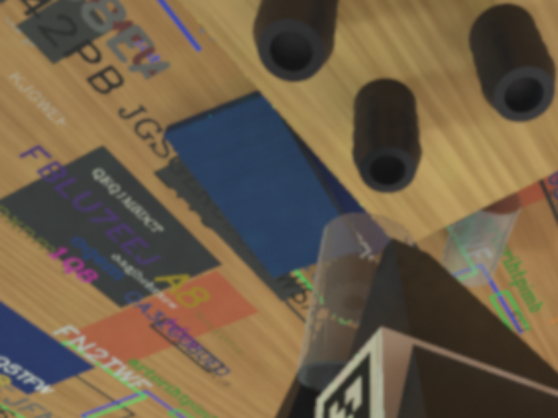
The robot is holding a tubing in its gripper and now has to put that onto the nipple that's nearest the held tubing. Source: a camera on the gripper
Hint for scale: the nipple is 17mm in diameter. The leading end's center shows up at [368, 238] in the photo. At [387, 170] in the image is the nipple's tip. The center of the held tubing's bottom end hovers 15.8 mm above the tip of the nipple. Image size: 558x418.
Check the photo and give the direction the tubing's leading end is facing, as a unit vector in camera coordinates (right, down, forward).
[0.08, -0.84, 0.54]

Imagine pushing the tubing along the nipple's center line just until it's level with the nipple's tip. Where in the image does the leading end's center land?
[368, 194]

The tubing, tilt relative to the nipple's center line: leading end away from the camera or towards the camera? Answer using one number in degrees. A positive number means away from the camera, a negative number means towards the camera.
-14.6

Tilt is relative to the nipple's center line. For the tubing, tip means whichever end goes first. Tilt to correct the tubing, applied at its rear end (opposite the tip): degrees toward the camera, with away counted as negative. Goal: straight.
14.6°

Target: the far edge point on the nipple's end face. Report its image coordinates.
[388, 193]

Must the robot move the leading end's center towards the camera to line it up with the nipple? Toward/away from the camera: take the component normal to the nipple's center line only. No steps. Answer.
Yes

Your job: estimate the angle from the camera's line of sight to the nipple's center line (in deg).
35.5 degrees

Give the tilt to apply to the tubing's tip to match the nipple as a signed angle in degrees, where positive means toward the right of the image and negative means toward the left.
-7.3°

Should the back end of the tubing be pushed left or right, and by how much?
Right, 7.3°

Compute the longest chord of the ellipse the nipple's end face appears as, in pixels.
57 px

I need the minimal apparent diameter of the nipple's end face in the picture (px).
46 px

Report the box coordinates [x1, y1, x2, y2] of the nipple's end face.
[359, 146, 416, 193]

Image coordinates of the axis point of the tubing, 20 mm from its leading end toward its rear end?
[357, 319]

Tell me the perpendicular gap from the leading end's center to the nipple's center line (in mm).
8.4 mm
